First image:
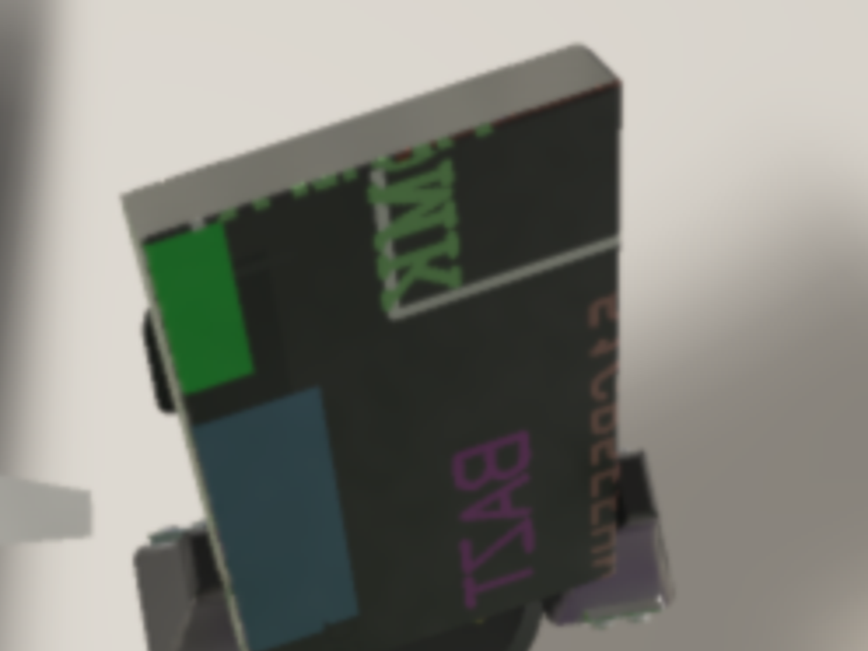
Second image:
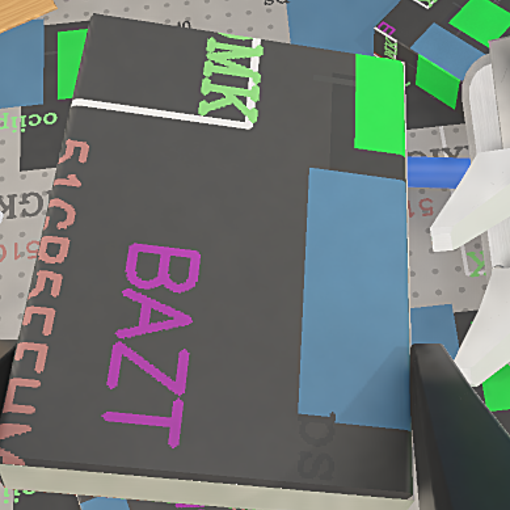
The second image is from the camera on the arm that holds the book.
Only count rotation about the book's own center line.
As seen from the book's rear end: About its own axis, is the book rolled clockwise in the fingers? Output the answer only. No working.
yes
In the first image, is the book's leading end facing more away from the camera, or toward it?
toward
